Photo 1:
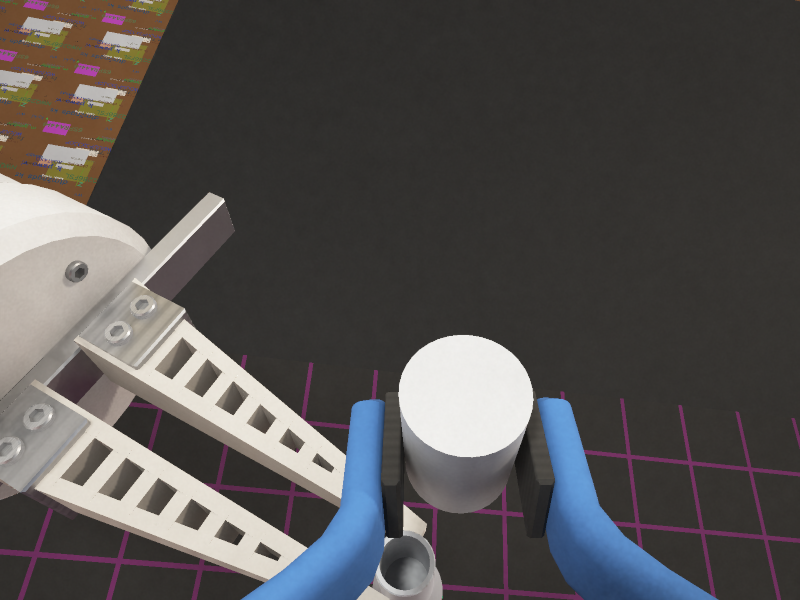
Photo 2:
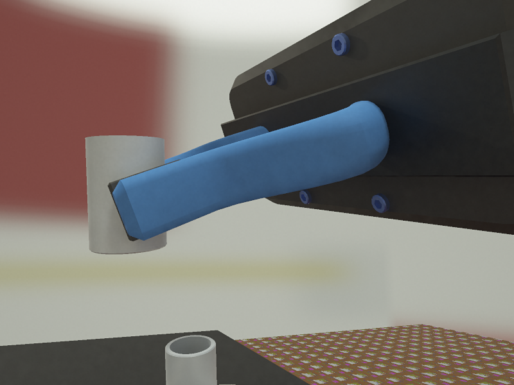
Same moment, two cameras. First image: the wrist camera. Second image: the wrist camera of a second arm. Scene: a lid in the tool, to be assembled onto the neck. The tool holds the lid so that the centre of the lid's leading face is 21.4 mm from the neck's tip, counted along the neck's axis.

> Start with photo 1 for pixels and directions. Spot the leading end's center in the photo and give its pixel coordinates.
x=457, y=459
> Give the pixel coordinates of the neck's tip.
x=404, y=562
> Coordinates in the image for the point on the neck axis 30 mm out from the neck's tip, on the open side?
x=399, y=517
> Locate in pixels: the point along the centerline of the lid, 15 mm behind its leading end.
x=461, y=421
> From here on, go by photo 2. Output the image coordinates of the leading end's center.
x=129, y=247
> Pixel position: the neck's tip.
x=190, y=344
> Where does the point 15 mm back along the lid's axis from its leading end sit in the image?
x=127, y=180
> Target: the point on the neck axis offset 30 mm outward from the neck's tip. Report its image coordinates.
x=186, y=208
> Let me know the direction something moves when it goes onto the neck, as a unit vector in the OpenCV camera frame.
[0.02, 1.00, 0.04]
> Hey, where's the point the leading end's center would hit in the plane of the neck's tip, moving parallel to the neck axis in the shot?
x=132, y=340
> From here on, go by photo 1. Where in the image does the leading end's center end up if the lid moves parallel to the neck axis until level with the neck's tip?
x=451, y=499
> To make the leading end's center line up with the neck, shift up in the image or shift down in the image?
down
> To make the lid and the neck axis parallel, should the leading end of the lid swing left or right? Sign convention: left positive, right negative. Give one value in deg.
1
